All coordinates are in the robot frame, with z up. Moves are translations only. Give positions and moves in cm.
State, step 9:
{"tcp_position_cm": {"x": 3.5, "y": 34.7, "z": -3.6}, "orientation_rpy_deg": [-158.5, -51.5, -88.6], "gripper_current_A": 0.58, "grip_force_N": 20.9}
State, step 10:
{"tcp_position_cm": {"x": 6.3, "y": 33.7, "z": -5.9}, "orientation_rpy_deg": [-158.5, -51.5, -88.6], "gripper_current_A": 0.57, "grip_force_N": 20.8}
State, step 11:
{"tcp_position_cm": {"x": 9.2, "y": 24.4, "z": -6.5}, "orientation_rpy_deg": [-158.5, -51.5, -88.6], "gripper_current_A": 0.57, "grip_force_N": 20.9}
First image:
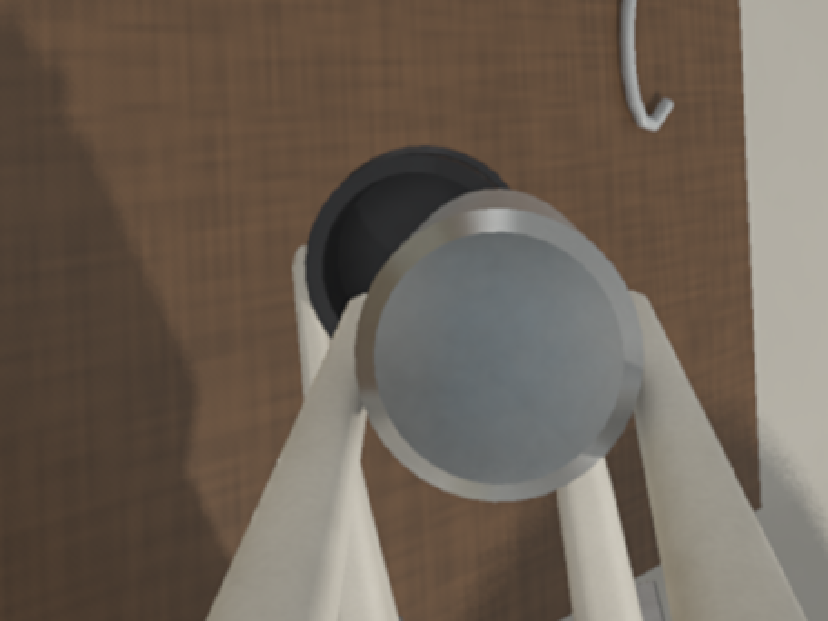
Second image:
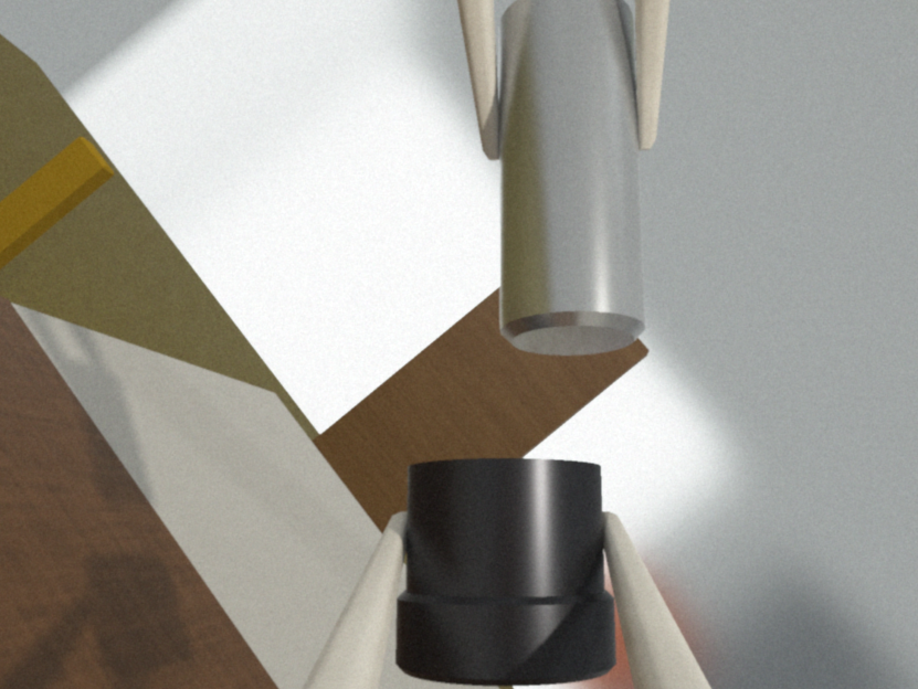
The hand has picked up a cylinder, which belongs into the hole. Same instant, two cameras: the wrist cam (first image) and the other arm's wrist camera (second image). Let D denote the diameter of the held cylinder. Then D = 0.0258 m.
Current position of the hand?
{"x": 9.2, "y": 24.4, "z": -6.5}
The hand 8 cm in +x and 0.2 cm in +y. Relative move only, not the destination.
{"x": 8.0, "y": 0.2, "z": 0.0}
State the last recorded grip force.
20.9 N
